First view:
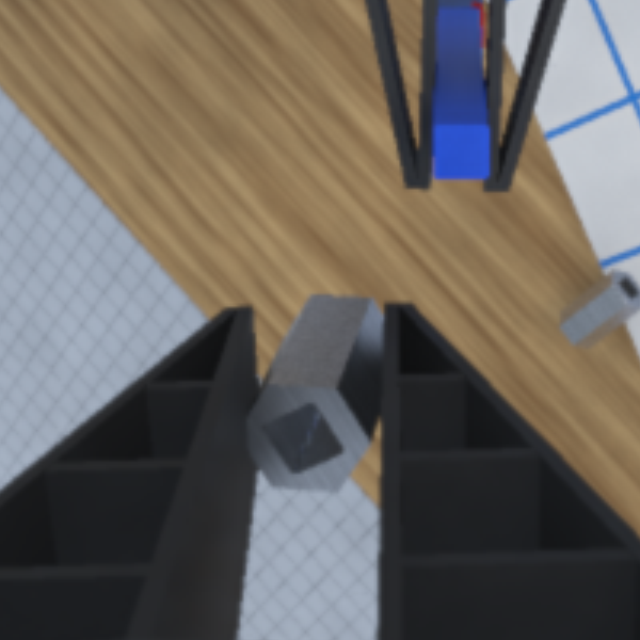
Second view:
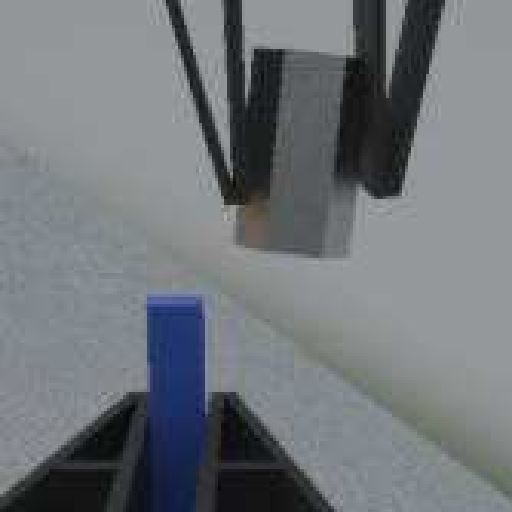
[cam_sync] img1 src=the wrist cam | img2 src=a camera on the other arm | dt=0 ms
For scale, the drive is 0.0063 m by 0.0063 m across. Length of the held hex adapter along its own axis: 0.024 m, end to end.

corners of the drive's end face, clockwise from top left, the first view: (432, 125), (488, 124), (489, 178), (433, 179)
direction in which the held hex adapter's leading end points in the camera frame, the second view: [-0.11, 0.97, 0.23]
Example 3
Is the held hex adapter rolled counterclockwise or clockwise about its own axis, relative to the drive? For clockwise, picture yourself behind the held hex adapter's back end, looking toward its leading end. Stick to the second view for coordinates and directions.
counterclockwise
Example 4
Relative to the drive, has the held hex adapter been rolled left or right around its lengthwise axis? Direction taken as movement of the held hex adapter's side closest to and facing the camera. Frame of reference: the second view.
right
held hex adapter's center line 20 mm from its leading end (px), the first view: (310, 422)
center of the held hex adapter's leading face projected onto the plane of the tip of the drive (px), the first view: (344, 335)
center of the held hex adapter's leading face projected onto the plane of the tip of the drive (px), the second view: (291, 269)
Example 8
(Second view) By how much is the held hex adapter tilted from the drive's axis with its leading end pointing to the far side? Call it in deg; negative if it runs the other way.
-3
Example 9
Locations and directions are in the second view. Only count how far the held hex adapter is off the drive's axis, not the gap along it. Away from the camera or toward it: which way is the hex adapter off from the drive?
away
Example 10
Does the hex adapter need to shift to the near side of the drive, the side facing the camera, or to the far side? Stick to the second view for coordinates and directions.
near
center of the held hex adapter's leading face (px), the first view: (343, 343)
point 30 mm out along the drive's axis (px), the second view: (168, 17)
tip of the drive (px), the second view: (175, 300)
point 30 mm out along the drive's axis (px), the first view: (463, 239)
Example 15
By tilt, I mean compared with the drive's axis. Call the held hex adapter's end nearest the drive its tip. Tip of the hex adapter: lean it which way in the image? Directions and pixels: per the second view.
Right
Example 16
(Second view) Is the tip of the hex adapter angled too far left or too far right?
Too far left
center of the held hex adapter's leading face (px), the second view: (291, 251)
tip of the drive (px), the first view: (461, 152)
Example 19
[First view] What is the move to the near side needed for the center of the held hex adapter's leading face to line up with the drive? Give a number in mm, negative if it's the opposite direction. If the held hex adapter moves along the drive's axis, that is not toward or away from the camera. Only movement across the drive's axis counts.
+23.8
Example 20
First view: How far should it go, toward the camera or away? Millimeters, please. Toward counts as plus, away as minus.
+23.8 mm
